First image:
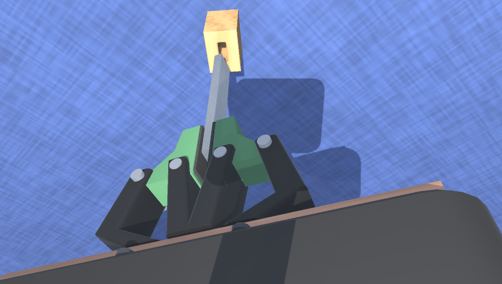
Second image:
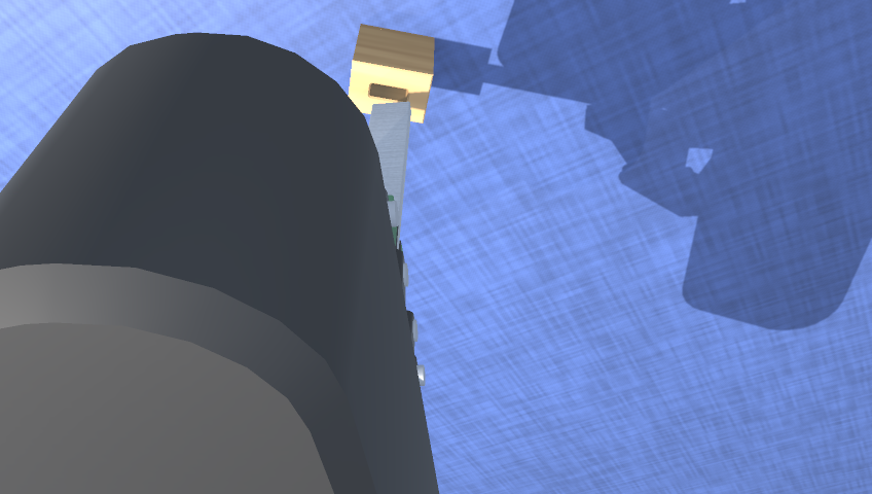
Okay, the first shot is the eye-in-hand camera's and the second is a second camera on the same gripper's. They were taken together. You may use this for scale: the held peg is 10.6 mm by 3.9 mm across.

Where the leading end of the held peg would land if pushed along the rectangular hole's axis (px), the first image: (223, 55)
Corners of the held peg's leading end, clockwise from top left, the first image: (214, 55), (221, 53), (230, 71), (222, 73)
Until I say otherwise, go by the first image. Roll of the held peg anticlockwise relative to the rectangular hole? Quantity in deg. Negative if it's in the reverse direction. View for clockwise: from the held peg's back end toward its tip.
16
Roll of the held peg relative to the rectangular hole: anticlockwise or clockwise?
Anticlockwise
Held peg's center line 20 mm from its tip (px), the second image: (386, 148)
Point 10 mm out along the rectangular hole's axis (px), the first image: (221, 63)
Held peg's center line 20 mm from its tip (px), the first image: (219, 86)
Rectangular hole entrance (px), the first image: (222, 52)
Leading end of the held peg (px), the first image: (222, 63)
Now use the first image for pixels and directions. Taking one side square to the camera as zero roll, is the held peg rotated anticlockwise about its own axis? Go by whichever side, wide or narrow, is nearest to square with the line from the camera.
Yes
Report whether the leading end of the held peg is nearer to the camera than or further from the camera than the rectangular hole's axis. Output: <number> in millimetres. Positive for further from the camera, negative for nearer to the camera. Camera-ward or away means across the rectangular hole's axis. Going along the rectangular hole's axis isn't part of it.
1
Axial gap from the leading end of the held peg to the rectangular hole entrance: 8 mm
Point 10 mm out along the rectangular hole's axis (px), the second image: (386, 111)
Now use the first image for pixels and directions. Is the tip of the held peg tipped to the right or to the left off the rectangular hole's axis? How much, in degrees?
0°
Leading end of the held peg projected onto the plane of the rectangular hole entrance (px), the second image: (393, 94)
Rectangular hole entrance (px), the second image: (388, 93)
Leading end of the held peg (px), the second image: (391, 108)
